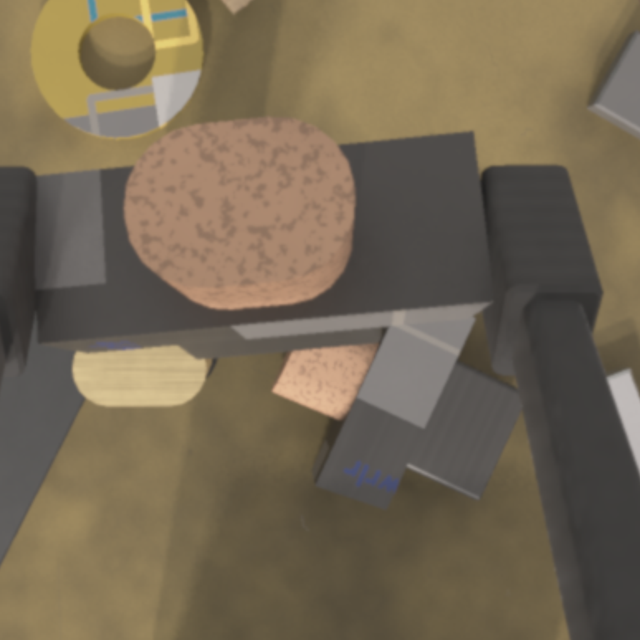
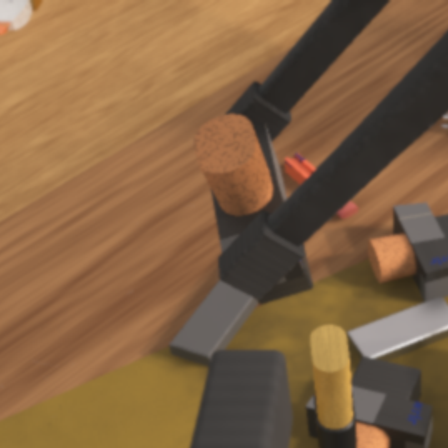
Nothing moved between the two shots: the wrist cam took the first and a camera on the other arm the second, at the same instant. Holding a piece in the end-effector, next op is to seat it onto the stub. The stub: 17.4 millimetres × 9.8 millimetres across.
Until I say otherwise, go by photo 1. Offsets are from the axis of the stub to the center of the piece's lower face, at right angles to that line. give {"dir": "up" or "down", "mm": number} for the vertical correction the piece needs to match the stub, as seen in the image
{"dir": "down", "mm": 10.9}

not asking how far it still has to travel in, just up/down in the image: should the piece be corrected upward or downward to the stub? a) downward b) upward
a
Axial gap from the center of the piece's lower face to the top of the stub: 14.1 mm
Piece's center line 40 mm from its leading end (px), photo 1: (244, 213)
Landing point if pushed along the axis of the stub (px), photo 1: (279, 284)
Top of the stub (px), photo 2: (329, 347)
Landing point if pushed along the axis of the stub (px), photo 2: (284, 304)
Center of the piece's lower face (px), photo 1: (281, 288)
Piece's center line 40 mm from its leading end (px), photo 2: (230, 157)

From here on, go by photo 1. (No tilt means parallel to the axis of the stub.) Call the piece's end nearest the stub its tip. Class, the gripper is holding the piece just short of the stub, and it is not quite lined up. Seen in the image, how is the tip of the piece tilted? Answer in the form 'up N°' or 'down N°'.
down 12°

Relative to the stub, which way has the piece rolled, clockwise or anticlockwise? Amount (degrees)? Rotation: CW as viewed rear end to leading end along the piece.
Anticlockwise, 5°

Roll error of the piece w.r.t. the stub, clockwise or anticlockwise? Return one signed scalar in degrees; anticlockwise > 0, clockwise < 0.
5
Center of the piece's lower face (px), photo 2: (280, 266)
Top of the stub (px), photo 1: (139, 368)
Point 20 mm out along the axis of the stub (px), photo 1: (122, 386)
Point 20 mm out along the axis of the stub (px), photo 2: (325, 293)

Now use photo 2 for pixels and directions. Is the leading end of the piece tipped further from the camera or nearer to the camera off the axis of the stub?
Further

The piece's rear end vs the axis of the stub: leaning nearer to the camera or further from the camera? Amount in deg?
Nearer, 6°
